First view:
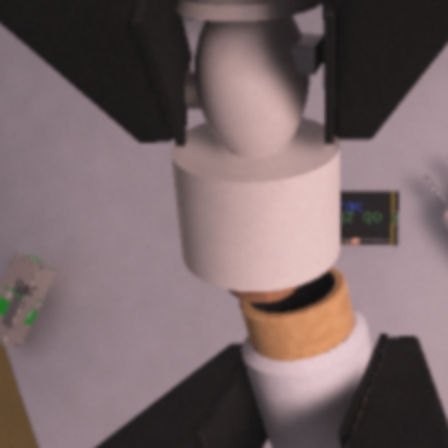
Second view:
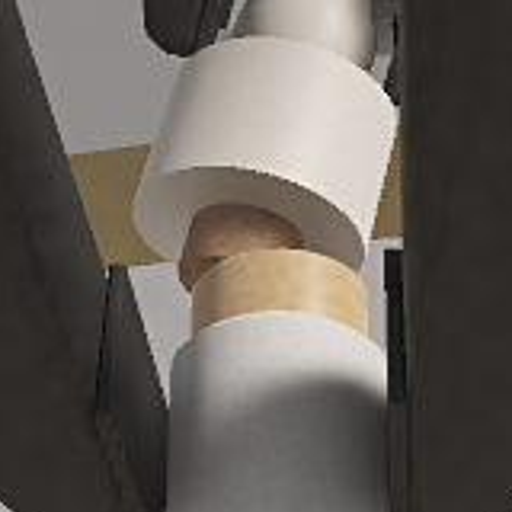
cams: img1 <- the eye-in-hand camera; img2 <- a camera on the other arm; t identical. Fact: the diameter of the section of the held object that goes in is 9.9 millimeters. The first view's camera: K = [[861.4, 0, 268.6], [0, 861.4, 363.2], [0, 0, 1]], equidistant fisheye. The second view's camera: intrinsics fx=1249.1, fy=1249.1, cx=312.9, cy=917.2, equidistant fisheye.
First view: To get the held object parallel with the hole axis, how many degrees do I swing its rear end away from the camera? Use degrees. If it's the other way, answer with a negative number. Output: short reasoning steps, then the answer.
If it were straight, the held object would be seen about 62° from end-on
It's seen about 56° from end-on
Its rear end leans 62 - 56 = 6° towards the camera, so its tip points away from the camera
=> 6
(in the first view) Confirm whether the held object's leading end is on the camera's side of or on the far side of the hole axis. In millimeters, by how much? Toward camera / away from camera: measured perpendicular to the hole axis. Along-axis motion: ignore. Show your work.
The first view: tip at (262, 282), hole at (291, 288)
The second view: tip at (233, 286), hole at (279, 293)
Let g be the gap along the axis, d the offset away from the first view's camera, and s the offset to the right in the first view
s ≈ -3.5 mm
In the first view it looks 1.8 mm out along the axis: 0.88 g + 0.48 d + 0.01 s = 1.8
In the second view it looks 0.7 mm out along the axis: 0.84 g - 0.52 d - 0.16 s = 0.7
Solving: g = 1.2 mm, d = 1.6 mm
=> 1.6 mm to the far side
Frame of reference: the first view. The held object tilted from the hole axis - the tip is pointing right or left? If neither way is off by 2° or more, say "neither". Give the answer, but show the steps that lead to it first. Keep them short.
Tip at (262, 282)
30 mm back along its center line: (251, 68)
If it were straight, that would be at (202, 69)
The difference has a component of 47.5 px right
At about 8.52 px/mm, that's 47.5 / 8.52 = 5.6 mm
Its rear end leans asin(5.6 / 30) = 11° that way, so its tip points left
=> Left
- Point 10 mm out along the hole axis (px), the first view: (274, 222)
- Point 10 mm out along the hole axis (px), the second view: (279, 201)
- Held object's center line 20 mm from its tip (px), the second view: (284, 110)
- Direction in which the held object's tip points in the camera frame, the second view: [-0.20, 0.98, -0.03]
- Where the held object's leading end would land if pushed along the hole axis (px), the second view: (232, 297)
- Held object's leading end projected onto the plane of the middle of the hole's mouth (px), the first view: (264, 290)
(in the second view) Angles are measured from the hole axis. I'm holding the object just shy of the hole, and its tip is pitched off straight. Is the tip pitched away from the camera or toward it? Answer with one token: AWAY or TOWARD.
AWAY
